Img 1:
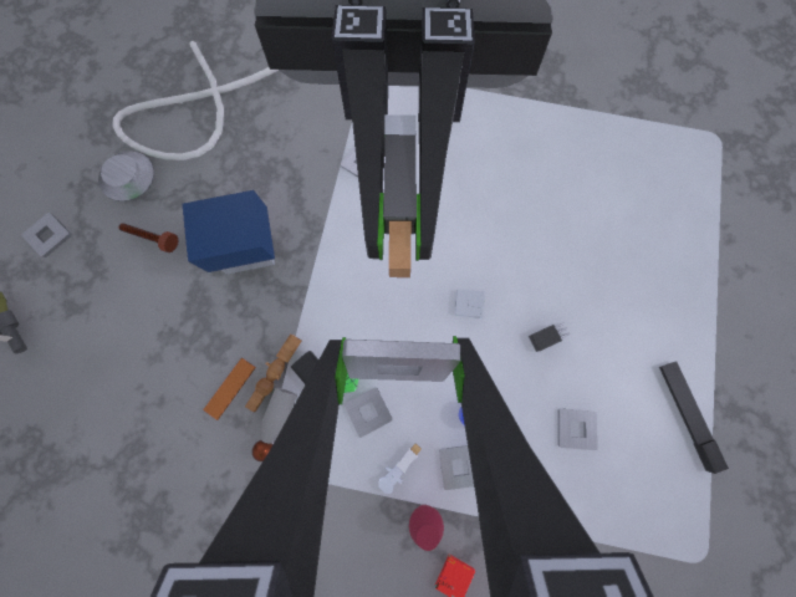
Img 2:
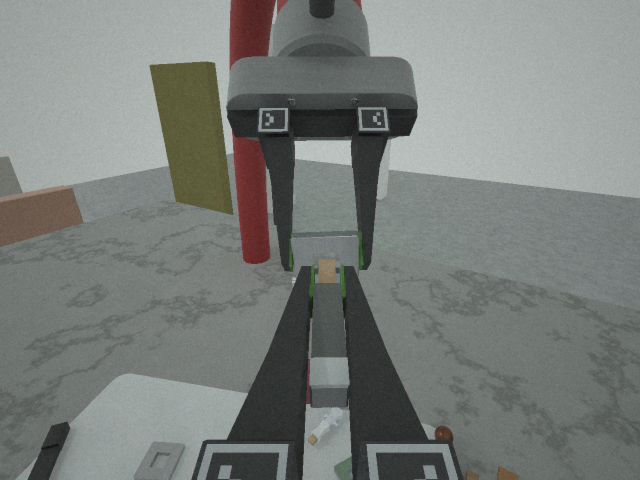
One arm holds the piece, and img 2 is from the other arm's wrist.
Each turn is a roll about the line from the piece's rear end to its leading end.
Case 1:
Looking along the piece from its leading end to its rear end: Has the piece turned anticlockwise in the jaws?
Yes
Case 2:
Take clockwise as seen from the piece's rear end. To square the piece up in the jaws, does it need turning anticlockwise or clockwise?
Anticlockwise
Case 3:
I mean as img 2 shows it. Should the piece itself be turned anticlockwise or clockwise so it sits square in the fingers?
Clockwise
